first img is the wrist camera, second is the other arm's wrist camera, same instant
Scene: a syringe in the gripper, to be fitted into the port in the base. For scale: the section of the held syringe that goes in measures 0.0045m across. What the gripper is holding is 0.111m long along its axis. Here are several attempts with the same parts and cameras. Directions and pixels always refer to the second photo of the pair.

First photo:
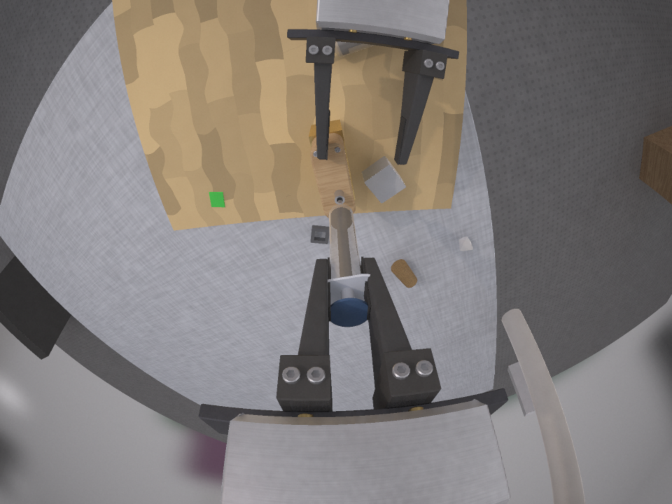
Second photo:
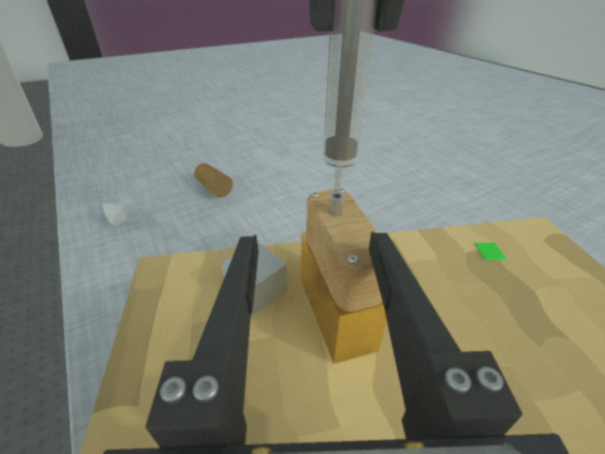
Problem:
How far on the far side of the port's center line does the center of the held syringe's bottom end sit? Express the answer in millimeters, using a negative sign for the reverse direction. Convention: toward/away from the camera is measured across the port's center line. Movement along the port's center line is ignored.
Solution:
0.0
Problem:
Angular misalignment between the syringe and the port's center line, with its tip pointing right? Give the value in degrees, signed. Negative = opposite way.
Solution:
0
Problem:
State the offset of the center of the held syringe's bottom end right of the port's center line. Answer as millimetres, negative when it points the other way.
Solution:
0.0
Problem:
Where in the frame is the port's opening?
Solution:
(336, 196)

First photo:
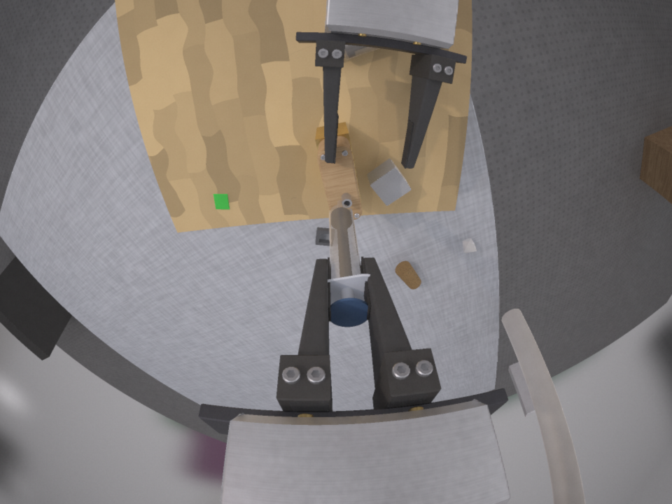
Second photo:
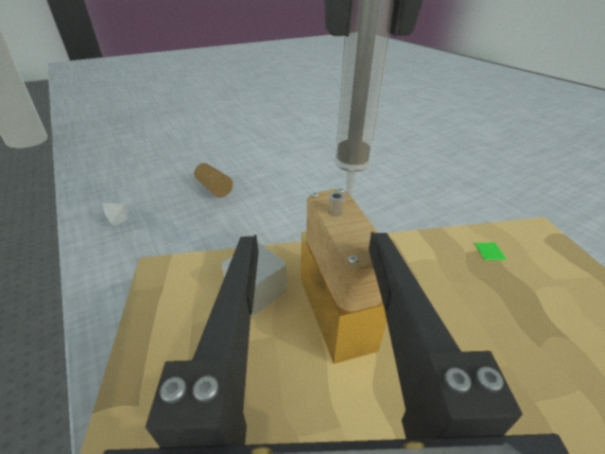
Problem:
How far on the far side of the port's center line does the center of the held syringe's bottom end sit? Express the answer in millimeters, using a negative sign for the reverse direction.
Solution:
-1.0
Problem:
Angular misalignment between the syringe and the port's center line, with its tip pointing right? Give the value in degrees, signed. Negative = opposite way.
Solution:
0
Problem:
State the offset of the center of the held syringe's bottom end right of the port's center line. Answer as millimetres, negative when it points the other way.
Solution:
+6.2
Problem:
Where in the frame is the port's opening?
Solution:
(336, 196)

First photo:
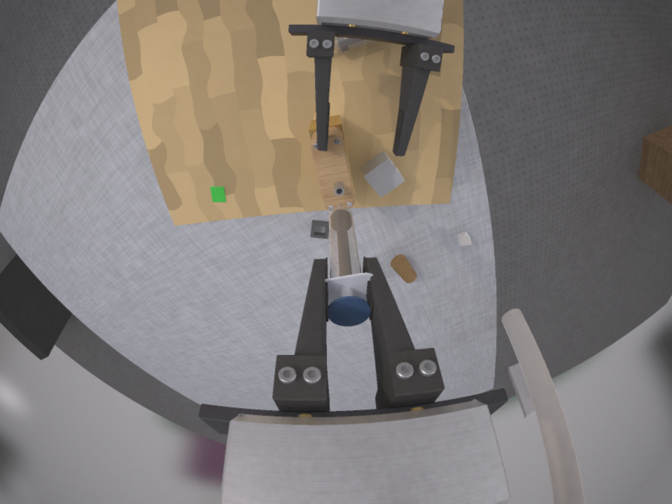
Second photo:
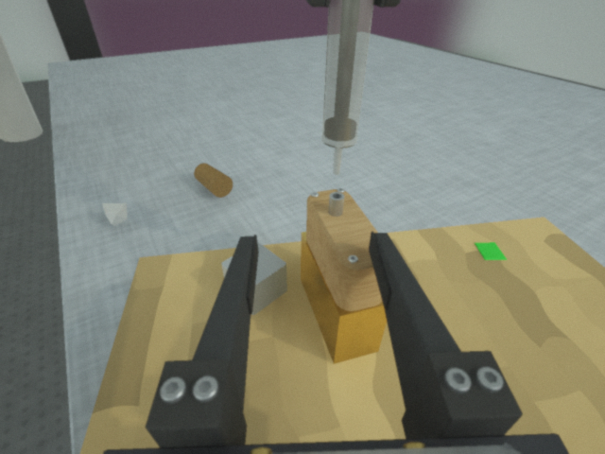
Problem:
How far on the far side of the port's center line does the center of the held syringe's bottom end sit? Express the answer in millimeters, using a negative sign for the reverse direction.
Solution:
+6.5
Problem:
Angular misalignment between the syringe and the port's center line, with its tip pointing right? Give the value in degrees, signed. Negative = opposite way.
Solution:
0
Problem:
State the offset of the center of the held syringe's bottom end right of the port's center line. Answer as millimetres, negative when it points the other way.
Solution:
-1.4
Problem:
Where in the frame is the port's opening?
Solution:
(336, 196)

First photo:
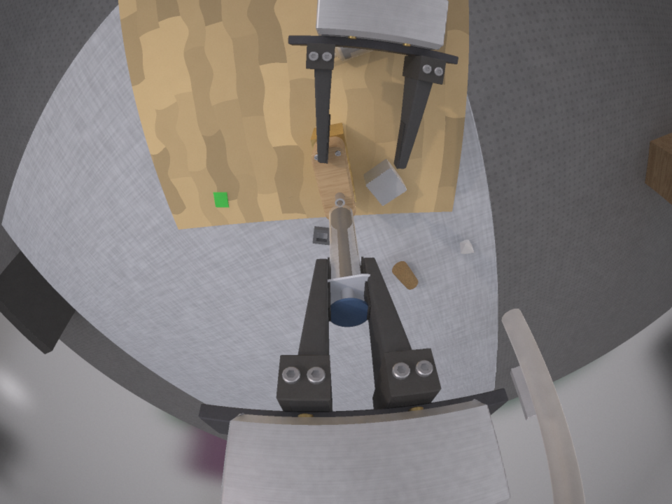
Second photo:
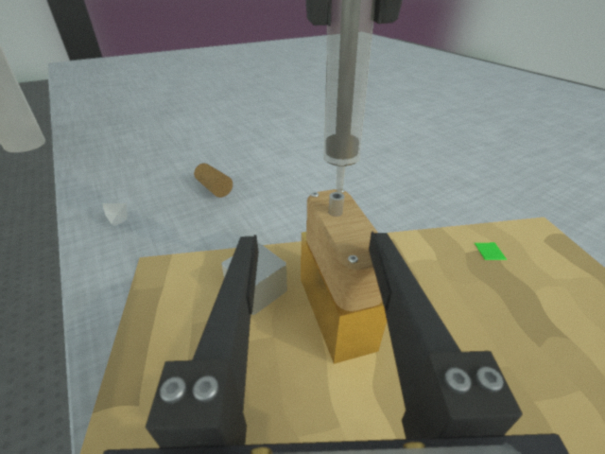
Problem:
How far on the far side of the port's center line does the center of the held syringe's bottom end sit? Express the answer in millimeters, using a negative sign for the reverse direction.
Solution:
-3.9
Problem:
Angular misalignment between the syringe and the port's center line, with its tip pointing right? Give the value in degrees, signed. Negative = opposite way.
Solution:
+1
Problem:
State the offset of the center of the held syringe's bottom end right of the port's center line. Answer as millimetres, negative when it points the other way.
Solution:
+1.0
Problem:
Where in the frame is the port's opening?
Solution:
(336, 196)

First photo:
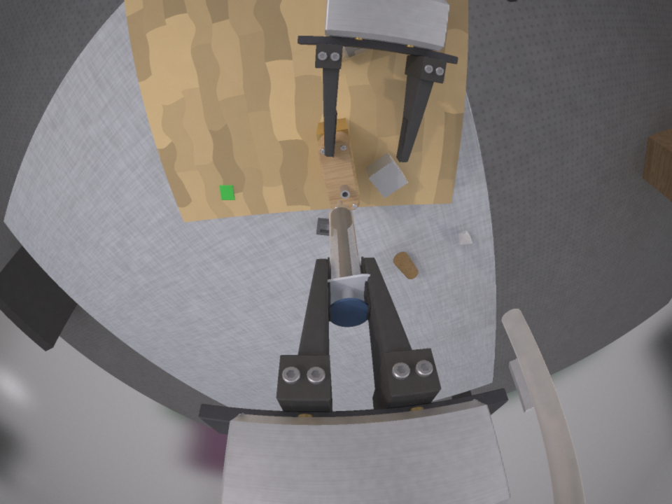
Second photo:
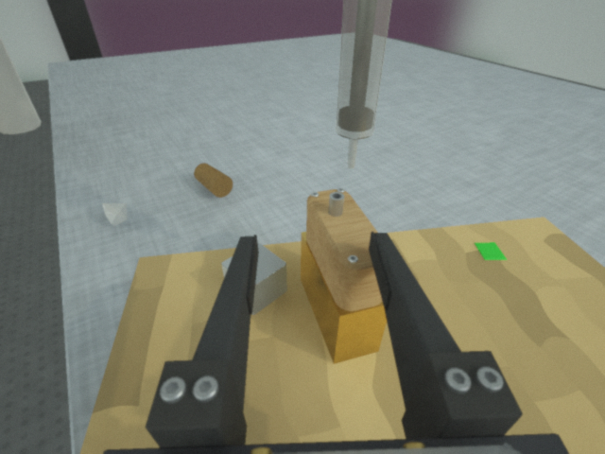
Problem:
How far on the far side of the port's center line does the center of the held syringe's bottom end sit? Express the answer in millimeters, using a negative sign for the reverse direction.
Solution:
-2.6
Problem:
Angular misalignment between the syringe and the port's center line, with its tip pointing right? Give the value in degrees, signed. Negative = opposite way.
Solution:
+1
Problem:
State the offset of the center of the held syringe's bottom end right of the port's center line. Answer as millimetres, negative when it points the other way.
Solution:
+5.7
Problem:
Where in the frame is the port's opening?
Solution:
(336, 196)
